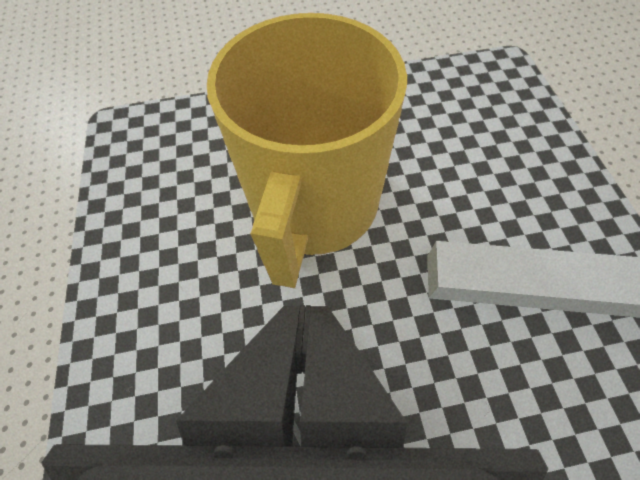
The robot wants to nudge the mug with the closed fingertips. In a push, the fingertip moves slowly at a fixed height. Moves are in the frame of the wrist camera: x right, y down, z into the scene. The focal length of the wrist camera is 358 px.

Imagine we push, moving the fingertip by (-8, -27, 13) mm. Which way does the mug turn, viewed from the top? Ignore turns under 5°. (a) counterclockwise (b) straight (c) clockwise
c

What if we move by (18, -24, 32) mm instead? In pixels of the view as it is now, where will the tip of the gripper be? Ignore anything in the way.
(341, 256)

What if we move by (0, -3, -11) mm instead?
(305, 313)

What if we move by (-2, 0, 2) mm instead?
(300, 313)

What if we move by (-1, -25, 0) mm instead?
(304, 259)
